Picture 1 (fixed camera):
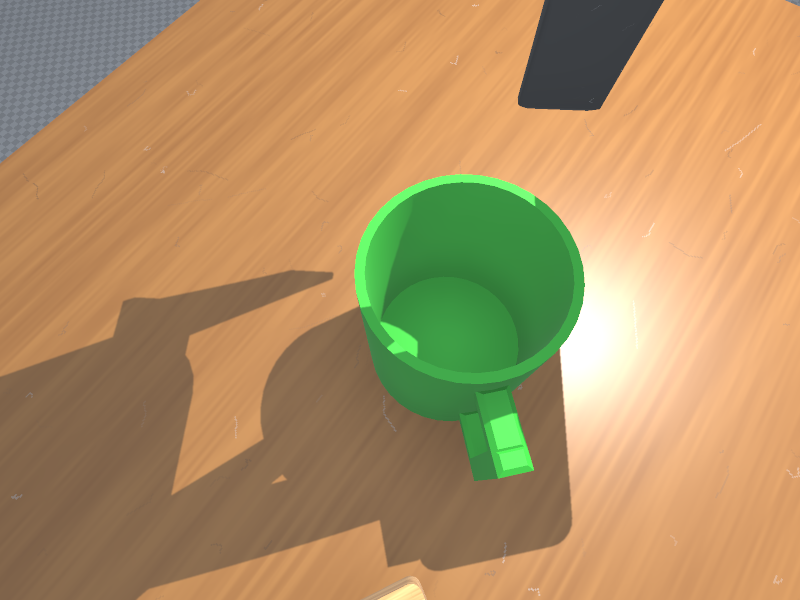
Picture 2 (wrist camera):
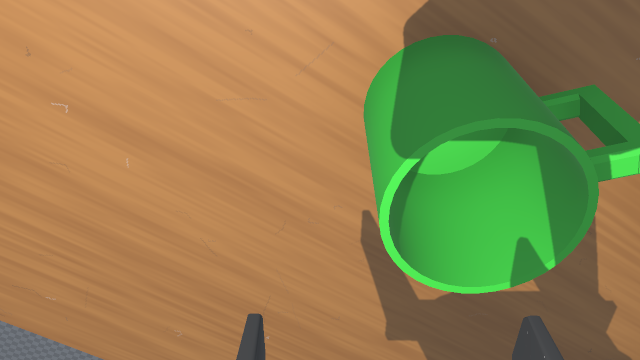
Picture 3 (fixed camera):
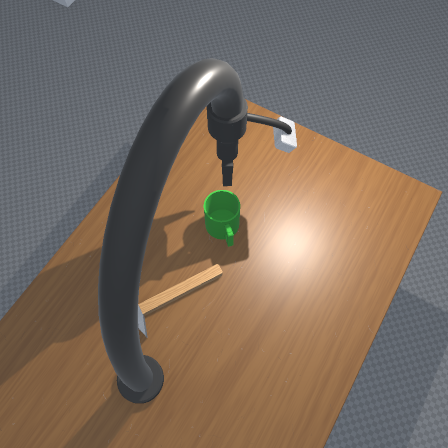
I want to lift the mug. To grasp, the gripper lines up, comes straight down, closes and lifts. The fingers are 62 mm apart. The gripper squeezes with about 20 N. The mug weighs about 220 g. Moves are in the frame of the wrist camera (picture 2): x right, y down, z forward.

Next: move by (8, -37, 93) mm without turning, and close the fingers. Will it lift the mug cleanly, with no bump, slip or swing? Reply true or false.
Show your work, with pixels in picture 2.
Open fingertips: (305, 182) and (451, 182)
Their height above the table: 56 mm
Way in: clear.
The fingers overlap it by 33 mm from their tips.
Width at the pads: 6 mm
Once gripped, the pads press on it head-on.
Weight: about 220 g
Center of mass: (470, 144), 43 mm horizontally from the middle of where it's gripped
The pads can hold that.
Answer: true

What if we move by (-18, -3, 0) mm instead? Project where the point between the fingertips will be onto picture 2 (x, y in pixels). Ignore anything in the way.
(315, 322)

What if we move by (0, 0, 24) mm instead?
(379, 311)

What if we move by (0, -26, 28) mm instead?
(377, 221)

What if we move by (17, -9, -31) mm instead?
(508, 340)

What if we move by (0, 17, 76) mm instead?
(364, 320)

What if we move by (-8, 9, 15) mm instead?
(353, 353)
